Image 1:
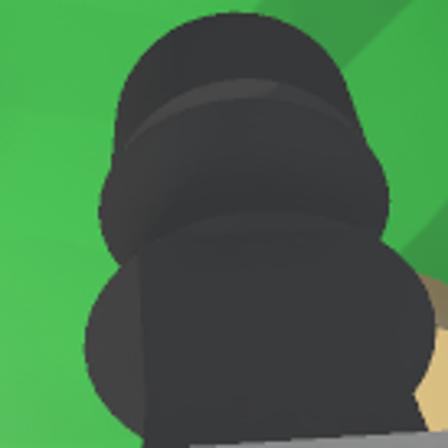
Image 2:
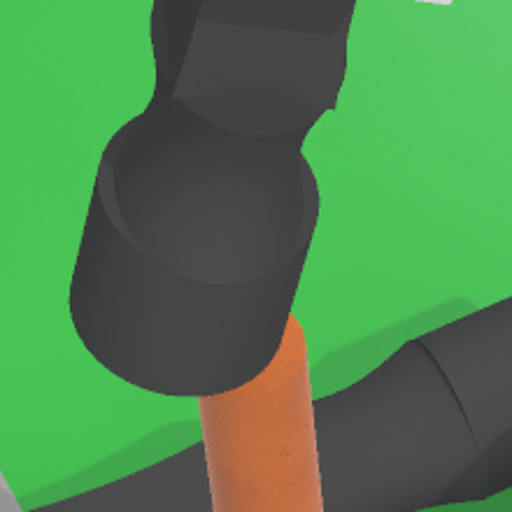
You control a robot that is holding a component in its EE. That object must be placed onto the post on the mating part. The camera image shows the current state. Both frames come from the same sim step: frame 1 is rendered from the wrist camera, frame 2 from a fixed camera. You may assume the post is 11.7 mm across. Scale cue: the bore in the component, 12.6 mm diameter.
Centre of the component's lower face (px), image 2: (176, 311)
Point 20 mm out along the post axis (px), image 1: (232, 221)
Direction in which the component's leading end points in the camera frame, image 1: [-0.10, -0.29, 0.95]
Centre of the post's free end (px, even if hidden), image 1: (237, 186)
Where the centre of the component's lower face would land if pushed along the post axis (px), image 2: (182, 351)

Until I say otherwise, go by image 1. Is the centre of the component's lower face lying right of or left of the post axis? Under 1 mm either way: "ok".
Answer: ok

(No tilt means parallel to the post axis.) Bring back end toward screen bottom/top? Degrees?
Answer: Toward screen top, 14°

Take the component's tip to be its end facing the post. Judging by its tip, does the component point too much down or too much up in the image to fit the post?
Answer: up

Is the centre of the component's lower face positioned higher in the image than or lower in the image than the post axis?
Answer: Higher
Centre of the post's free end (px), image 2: (248, 347)
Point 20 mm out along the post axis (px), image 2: (234, 234)
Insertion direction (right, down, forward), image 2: [0.06, 0.50, 0.86]
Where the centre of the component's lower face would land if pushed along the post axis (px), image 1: (236, 117)
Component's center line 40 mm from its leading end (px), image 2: (245, 51)
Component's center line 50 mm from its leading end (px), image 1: (270, 406)
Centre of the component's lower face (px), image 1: (235, 125)

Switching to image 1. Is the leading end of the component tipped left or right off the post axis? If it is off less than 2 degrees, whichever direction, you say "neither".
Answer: Left

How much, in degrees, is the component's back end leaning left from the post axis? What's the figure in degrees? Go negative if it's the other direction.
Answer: -4

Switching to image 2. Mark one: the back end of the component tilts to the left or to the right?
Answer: right
